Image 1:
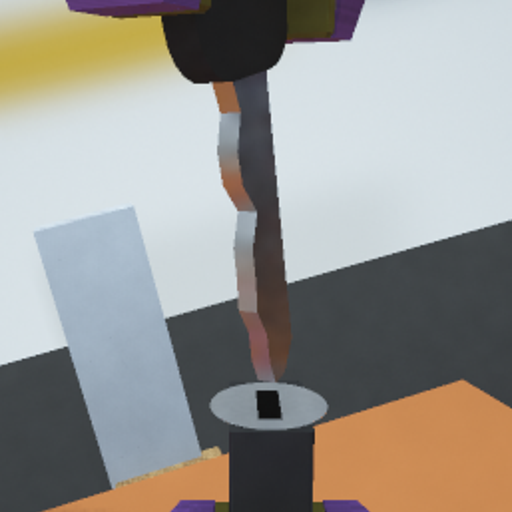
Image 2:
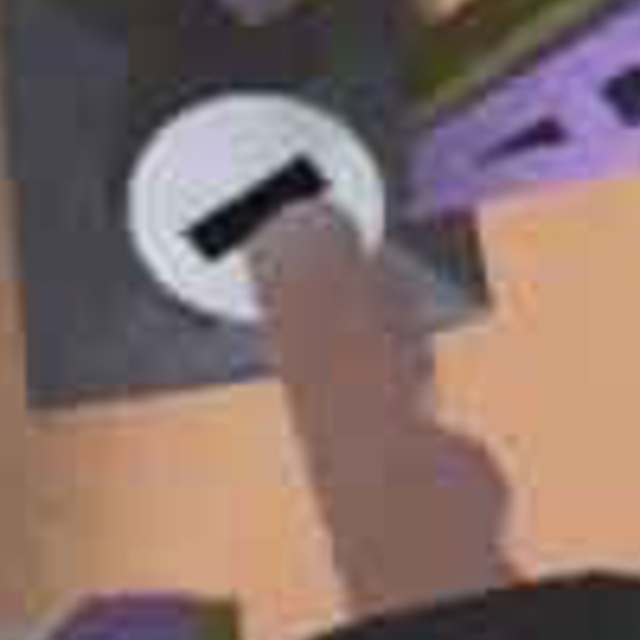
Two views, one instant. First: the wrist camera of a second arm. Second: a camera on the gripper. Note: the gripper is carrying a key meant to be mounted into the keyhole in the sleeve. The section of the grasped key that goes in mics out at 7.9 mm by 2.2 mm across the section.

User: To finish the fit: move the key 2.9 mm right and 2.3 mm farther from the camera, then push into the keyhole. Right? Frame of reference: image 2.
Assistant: Not yet. That move goes the wrong way. Tilt the key's rear end 10° left, pivoting on its leading end. Roll it 28° counterclockwise, as seen from its rear end. Move the key 2.9 mm left and 2.3 mm farther from the camera. Then slide it straight in.
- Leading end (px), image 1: [271, 376]
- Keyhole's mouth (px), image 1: [268, 404]
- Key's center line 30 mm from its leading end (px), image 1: [241, 104]
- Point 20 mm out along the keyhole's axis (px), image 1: [270, 238]
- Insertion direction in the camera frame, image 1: [0.01, 0.97, 0.25]
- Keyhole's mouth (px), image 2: [256, 209]
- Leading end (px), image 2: [310, 218]
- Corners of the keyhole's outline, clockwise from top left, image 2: [179, 230], [304, 150], [334, 187], [209, 266]
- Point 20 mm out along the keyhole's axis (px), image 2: [246, 419]
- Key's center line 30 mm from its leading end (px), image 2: [443, 586]
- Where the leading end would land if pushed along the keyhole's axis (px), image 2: [310, 173]
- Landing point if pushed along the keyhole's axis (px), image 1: [270, 417]
